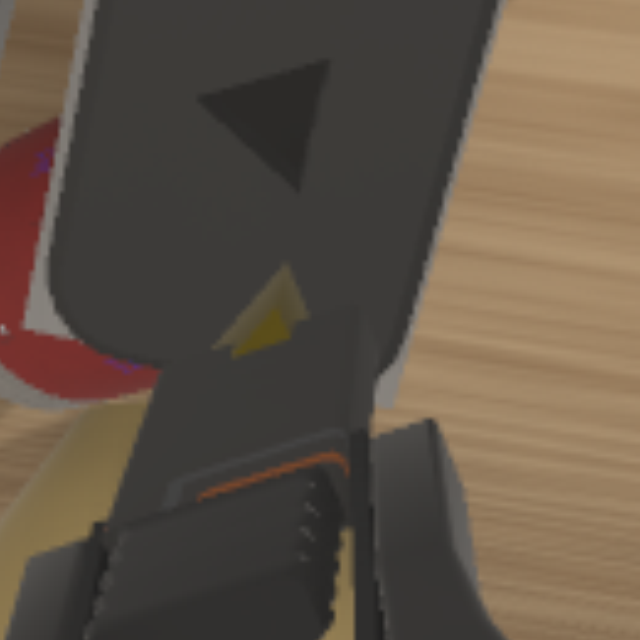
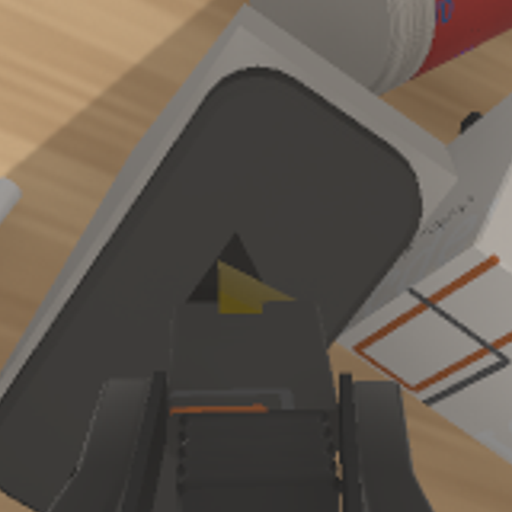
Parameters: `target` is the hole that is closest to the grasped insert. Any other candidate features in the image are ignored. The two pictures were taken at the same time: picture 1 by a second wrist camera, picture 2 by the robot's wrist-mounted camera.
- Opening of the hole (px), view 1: [275, 117]
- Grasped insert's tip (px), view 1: [275, 331]
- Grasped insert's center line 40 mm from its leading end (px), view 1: [214, 599]
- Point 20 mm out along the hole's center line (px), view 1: [270, 186]
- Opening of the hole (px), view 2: [232, 280]
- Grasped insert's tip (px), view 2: [244, 299]
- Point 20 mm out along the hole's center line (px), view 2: [224, 342]
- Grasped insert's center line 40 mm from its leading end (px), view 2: [257, 482]
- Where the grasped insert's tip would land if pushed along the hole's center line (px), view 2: [252, 220]
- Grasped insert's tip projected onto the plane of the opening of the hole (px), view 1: [281, 217]
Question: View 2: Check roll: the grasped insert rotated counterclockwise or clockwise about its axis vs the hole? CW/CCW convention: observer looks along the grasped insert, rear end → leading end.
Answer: Counterclockwise
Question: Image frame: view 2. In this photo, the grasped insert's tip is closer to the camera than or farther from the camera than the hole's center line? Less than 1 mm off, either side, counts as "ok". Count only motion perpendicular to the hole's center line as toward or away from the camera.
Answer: Closer
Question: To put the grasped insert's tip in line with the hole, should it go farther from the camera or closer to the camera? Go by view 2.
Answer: Farther
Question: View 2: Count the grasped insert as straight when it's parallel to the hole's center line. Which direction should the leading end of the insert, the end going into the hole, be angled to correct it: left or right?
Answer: right
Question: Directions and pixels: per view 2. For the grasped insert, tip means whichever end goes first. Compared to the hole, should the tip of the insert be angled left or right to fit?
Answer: Right.
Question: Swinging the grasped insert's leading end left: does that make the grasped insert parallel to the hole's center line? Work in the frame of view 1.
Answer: Yes
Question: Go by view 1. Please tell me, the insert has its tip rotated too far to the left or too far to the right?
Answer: Too far to the right.
